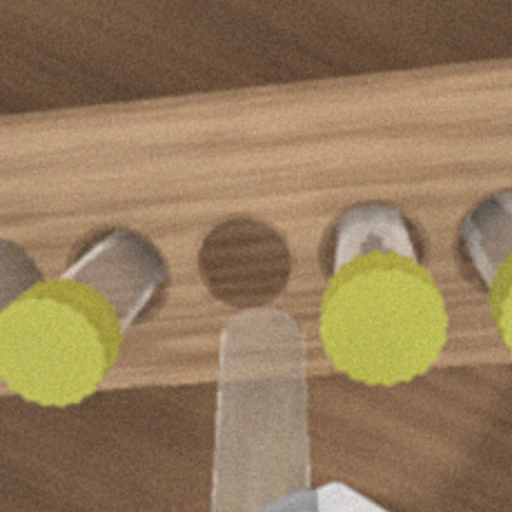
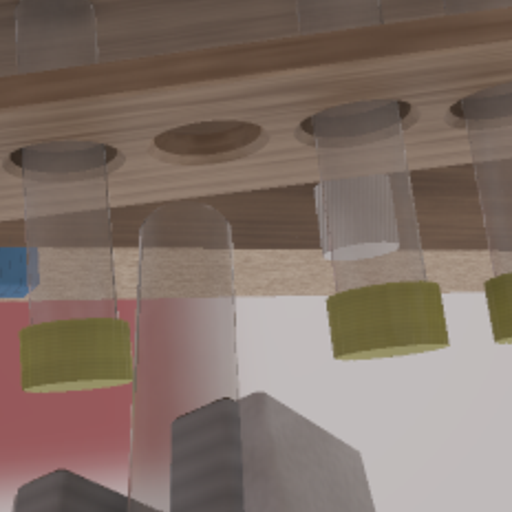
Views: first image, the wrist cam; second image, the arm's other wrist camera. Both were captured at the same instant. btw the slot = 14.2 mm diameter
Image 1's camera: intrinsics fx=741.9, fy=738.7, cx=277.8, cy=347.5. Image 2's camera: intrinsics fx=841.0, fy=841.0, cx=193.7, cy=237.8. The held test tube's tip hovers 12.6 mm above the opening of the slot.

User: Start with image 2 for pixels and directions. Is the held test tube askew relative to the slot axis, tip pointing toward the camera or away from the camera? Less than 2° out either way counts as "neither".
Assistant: Away

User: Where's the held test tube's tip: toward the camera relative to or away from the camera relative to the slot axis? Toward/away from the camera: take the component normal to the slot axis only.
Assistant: Toward

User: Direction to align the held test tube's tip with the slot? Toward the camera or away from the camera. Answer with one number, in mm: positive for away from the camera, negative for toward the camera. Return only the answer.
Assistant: +5.7

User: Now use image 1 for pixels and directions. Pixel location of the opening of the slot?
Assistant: (243, 266)

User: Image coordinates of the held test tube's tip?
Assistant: (262, 333)

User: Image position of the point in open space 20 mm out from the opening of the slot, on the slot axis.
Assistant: (223, 312)

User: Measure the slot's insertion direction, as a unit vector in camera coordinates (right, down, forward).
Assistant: [0.08, -0.39, 0.92]

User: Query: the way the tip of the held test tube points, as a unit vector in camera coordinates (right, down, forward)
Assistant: [-0.01, -0.76, 0.65]

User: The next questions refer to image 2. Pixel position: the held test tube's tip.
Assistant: (185, 228)

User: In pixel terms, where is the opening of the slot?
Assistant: (208, 144)

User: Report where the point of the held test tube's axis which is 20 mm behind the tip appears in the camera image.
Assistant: (185, 371)

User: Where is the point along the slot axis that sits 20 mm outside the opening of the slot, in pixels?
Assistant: (224, 293)

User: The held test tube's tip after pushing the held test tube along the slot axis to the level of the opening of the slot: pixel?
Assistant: (176, 131)

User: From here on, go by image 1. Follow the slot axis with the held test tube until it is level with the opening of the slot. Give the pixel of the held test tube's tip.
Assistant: (271, 302)
